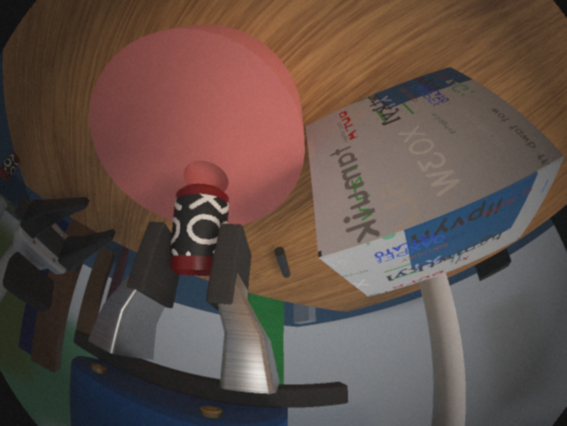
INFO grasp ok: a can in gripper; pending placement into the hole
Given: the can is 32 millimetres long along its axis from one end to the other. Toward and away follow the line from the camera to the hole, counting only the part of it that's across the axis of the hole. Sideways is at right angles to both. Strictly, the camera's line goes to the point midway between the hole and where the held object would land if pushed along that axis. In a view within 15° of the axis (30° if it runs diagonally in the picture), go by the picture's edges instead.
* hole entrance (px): (205, 179)
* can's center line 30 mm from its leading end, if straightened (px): (181, 261)
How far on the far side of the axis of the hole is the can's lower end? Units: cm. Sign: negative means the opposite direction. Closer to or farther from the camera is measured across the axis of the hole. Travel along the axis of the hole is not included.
-1.09
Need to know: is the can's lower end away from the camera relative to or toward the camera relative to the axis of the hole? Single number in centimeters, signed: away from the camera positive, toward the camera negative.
-1.09
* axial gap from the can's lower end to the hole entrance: 1.71 cm
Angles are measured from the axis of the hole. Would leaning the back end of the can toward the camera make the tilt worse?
No
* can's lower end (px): (202, 192)
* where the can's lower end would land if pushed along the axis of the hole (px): (213, 165)
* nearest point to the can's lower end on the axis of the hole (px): (195, 206)
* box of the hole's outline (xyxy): [183, 160, 228, 196]
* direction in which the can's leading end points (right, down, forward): [-0.05, -0.96, 0.28]
